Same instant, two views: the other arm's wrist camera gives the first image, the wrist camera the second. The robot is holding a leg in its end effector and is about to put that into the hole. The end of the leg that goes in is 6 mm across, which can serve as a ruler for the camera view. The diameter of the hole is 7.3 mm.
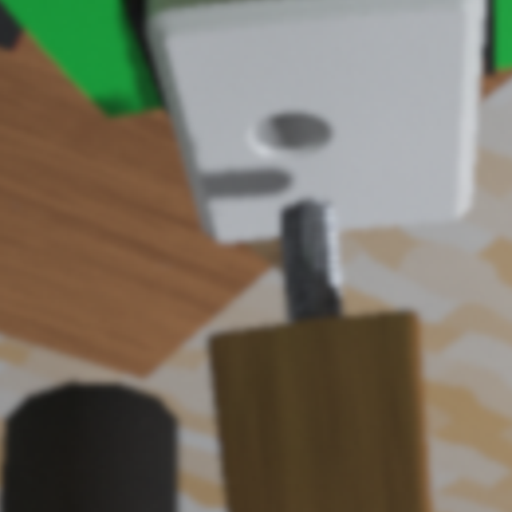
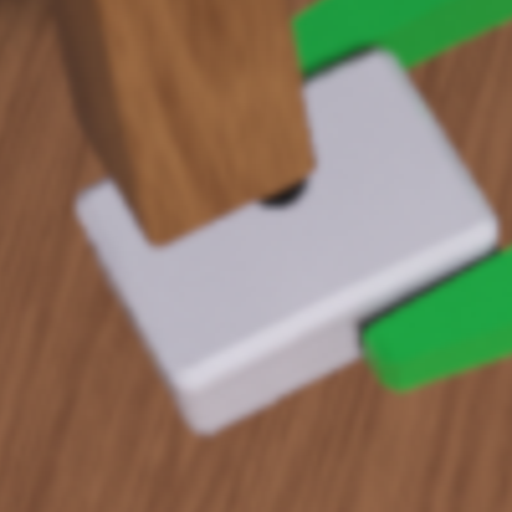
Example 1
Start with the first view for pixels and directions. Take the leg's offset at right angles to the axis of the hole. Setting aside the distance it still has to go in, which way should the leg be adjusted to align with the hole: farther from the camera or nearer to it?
Nearer
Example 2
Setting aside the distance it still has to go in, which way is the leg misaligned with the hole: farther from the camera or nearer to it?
Farther
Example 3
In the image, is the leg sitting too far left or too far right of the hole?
Right
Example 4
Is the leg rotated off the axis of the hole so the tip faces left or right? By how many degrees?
1° left
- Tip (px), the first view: [306, 211]
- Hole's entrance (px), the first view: [289, 135]
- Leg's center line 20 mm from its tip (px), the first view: [320, 380]
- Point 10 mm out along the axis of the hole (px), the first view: [293, 218]
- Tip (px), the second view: [208, 204]
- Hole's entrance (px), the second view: [275, 179]
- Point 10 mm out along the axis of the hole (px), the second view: [270, 142]
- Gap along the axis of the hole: 4 mm
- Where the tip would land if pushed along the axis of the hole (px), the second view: [211, 217]
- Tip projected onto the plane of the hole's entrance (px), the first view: [304, 180]
